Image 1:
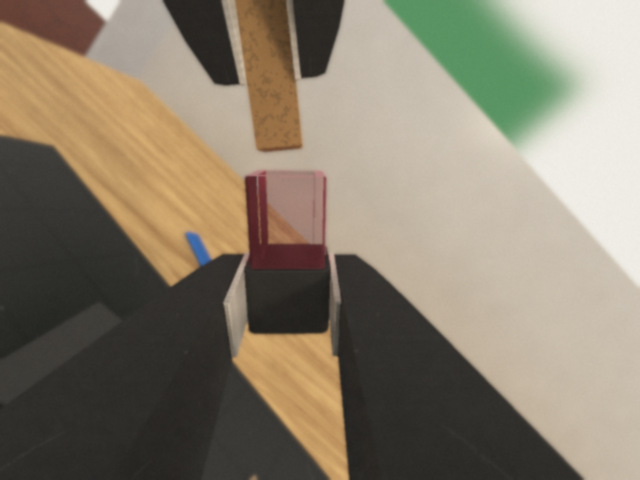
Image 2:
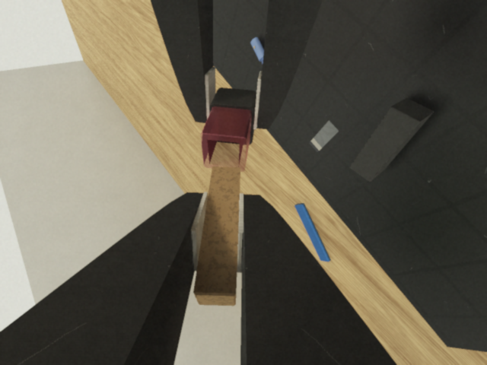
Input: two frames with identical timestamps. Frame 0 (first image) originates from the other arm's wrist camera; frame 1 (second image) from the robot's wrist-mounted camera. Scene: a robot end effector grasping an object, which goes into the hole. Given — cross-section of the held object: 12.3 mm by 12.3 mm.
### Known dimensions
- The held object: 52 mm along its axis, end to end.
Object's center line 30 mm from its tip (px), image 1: (267, 31)
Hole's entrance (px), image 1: (288, 172)
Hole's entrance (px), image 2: (223, 154)
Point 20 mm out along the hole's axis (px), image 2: (214, 185)
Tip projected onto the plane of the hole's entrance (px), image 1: (282, 170)
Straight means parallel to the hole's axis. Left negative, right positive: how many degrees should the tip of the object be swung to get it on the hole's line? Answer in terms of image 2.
7°
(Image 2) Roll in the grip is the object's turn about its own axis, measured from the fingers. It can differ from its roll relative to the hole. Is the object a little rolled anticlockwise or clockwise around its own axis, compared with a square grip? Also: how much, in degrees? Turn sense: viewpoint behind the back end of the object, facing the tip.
0 degrees
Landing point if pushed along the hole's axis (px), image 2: (228, 167)
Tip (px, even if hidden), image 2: (226, 175)
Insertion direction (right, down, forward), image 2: [0.12, -0.71, 0.69]
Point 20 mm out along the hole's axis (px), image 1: (286, 91)
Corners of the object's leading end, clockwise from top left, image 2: (213, 166), (239, 167), (238, 184), (215, 183)
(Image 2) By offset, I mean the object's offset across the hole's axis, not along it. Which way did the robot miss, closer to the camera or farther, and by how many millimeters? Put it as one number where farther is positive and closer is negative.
+7.0 mm
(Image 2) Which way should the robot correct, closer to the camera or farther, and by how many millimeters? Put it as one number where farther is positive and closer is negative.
-7.0 mm
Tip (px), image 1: (281, 149)
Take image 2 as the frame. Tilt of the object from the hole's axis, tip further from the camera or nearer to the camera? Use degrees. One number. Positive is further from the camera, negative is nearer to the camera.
-1
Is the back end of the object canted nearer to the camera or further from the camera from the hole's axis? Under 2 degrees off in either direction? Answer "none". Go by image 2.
none
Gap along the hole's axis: 5.8 mm
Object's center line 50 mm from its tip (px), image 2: (216, 292)
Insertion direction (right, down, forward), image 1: [-0.01, 0.95, 0.30]
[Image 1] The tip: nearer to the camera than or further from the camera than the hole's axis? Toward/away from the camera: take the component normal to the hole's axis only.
Further
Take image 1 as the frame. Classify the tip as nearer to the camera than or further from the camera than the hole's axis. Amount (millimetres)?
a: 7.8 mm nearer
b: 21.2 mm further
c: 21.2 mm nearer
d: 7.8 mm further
d
